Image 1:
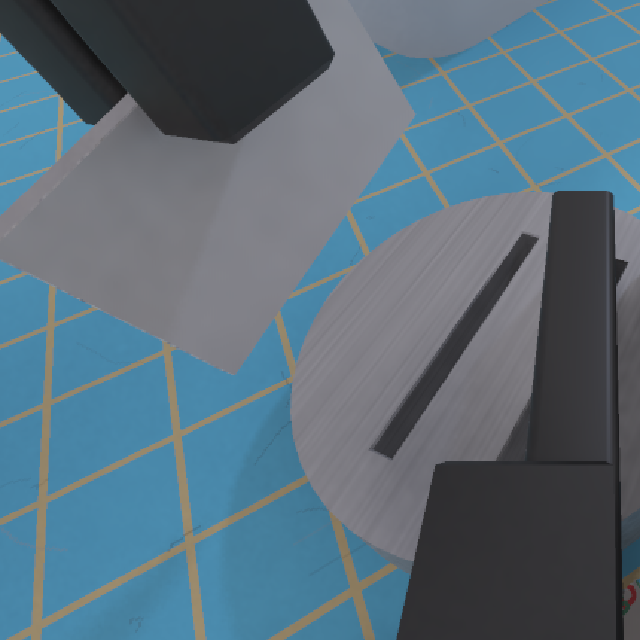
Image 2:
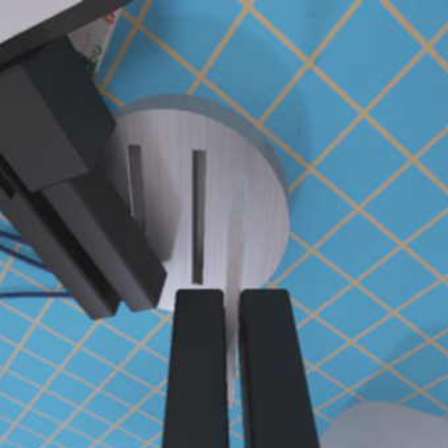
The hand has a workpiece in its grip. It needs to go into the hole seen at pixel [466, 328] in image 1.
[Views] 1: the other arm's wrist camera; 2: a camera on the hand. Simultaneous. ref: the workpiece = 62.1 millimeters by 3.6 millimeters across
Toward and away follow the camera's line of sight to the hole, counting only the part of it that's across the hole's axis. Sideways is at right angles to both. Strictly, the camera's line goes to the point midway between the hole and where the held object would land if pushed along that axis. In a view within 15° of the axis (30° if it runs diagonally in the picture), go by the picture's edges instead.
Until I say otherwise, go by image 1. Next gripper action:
Tilt the workpiece's rear end 10° right and 5° away from the camera, pivoting on its leading end. Shift the workpiece 1.58 cm right and 1.29 cm toward the camera. Then guide it straight in.
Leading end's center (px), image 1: [330, 227]
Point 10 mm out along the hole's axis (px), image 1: [456, 303]
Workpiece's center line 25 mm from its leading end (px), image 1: [247, 143]
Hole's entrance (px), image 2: [197, 224]
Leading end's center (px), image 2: [237, 263]
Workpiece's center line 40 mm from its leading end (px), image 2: [231, 320]
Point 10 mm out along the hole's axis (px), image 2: [194, 237]
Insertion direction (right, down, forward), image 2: [0.13, -0.65, 0.74]
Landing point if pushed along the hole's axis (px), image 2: [245, 217]
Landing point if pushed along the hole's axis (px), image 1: [384, 321]
